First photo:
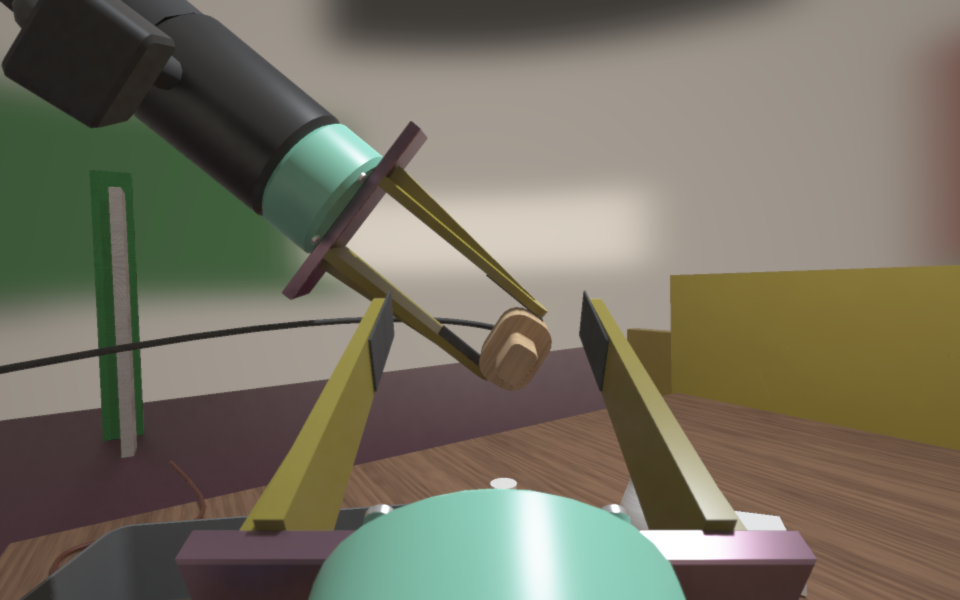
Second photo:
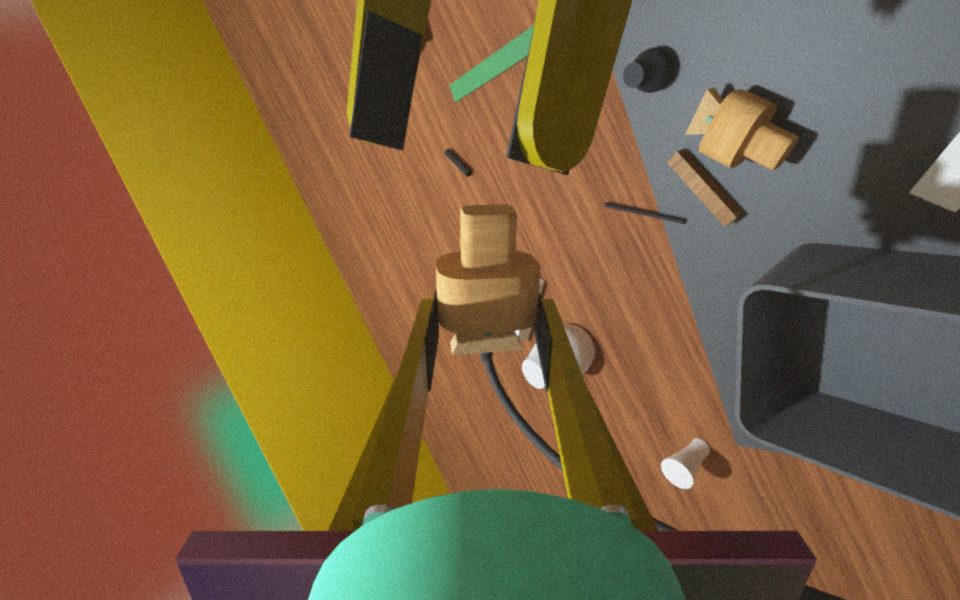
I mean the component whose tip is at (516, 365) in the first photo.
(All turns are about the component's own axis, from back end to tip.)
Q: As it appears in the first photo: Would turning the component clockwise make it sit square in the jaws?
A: Yes
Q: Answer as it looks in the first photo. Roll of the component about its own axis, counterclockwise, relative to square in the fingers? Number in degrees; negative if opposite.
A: +7
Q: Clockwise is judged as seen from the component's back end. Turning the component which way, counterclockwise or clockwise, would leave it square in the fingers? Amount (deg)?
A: Counterclockwise, 7°
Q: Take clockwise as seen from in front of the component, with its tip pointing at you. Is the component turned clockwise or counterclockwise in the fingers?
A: Counterclockwise
